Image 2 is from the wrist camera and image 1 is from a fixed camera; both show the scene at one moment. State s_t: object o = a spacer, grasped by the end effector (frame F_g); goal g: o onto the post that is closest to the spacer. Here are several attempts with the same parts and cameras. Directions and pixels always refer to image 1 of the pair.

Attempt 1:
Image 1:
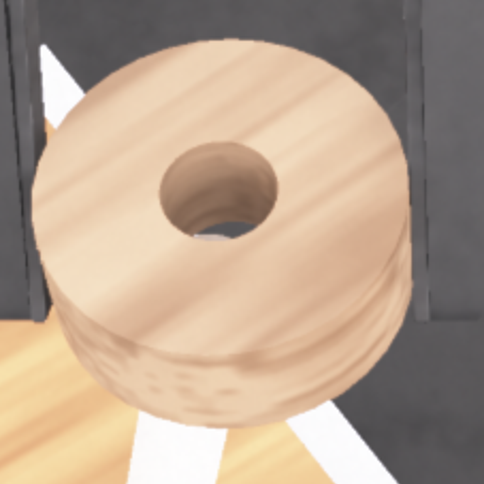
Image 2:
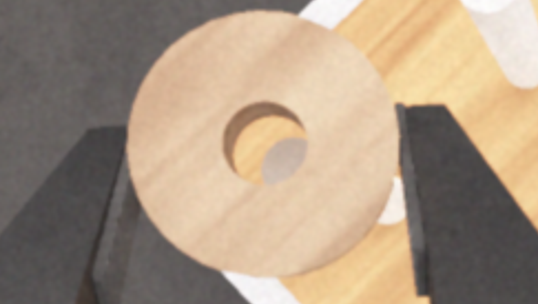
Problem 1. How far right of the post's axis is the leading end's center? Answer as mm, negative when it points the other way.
1.6
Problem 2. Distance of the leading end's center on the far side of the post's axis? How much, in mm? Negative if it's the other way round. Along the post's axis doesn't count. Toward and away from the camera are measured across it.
-1.5
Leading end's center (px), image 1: [232, 269]
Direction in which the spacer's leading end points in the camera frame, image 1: [0.13, 0.62, 0.78]

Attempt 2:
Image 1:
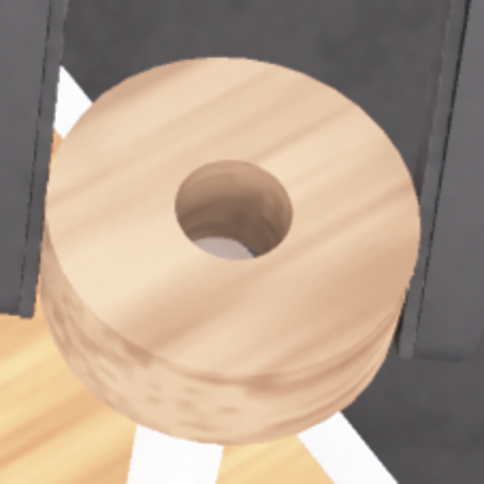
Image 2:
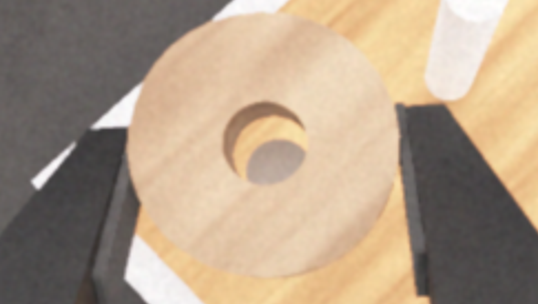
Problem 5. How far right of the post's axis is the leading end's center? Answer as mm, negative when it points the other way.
0.7
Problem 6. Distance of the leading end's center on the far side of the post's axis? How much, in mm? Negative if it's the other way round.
-1.9
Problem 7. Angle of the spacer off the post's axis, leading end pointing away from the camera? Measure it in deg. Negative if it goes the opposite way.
0
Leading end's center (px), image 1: [218, 285]
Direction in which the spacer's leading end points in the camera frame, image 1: [-0.07, 0.61, 0.79]

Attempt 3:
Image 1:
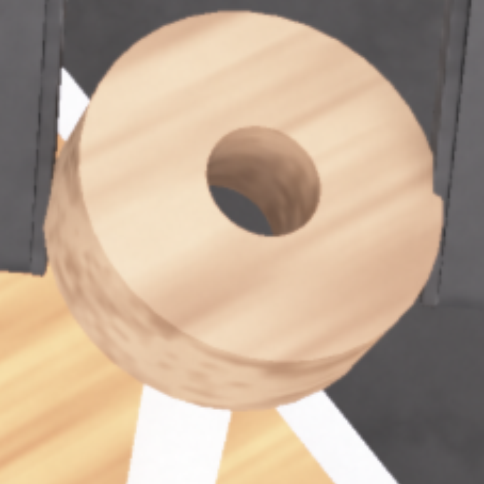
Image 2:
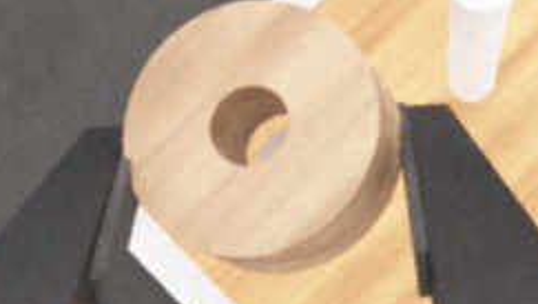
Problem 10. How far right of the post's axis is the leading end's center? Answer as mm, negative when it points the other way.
0.0
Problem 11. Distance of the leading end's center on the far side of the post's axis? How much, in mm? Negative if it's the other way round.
0.0
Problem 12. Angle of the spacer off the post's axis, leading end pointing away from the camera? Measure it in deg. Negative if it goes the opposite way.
6
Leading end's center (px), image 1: [219, 238]
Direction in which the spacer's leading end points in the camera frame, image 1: [-0.26, 0.47, 0.84]

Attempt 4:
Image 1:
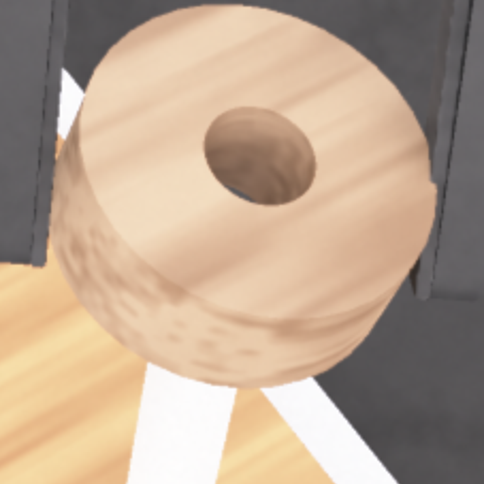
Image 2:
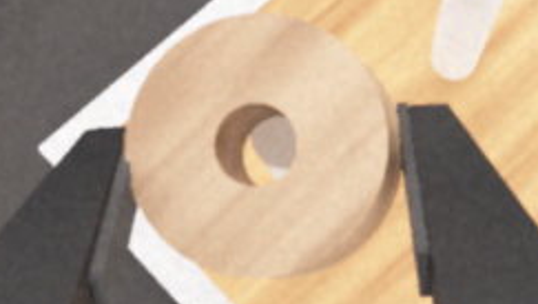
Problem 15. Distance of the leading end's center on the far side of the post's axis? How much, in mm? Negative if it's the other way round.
2.9
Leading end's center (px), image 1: [219, 230]
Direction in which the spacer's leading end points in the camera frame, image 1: [-0.25, 0.59, 0.77]
